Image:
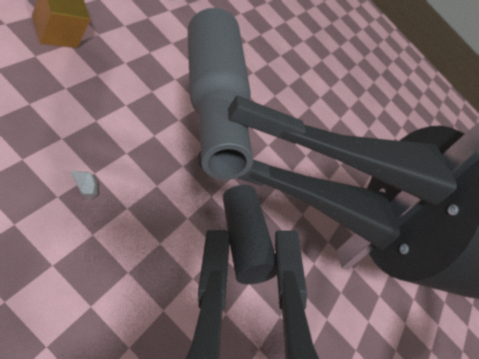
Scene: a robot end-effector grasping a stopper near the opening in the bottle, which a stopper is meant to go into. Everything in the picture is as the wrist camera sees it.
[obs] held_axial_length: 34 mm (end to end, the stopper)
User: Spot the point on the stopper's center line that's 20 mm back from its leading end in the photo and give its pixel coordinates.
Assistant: (249, 239)

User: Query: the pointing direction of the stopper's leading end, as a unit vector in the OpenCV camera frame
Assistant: [-0.19, -0.79, 0.58]

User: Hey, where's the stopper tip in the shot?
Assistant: (239, 194)

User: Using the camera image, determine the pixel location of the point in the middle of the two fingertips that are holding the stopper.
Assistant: (252, 238)

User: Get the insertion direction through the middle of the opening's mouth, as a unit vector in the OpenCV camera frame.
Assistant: [-0.09, -0.72, 0.69]

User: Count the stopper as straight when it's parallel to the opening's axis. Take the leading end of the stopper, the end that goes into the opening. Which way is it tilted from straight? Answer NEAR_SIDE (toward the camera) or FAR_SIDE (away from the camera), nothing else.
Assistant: NEAR_SIDE

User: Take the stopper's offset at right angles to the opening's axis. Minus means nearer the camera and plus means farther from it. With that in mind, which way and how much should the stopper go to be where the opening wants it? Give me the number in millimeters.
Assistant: -3.7 mm

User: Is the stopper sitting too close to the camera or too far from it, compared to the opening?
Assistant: Too far

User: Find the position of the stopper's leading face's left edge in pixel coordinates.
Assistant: (222, 197)

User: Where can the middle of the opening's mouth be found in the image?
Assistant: (227, 163)

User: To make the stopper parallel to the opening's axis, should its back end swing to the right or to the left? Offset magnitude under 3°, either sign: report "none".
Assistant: left

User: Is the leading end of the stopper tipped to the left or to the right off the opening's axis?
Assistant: left

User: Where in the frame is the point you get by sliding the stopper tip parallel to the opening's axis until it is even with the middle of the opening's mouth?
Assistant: (235, 168)

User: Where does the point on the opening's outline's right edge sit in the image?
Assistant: (246, 160)

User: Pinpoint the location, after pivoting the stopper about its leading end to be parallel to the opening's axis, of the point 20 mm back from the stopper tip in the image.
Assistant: (244, 236)
